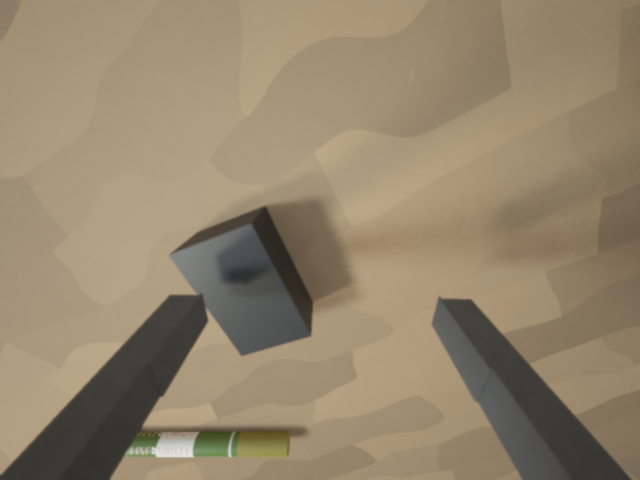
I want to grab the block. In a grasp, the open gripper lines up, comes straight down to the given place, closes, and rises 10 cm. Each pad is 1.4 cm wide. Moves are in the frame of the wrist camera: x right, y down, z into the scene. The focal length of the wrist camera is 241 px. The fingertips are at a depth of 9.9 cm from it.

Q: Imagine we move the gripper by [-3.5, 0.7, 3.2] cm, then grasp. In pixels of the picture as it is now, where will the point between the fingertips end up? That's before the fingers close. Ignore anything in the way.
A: [255, 304]

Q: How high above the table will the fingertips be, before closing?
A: 1.5 cm

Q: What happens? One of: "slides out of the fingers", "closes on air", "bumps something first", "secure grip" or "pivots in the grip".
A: secure grip

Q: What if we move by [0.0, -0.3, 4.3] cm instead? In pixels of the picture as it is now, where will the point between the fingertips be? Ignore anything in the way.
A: [320, 282]

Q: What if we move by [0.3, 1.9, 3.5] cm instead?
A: [325, 324]

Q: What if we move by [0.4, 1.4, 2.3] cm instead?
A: [328, 322]

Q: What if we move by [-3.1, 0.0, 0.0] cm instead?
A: [244, 309]

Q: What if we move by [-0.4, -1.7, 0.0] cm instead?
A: [309, 268]

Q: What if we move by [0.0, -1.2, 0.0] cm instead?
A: [320, 280]
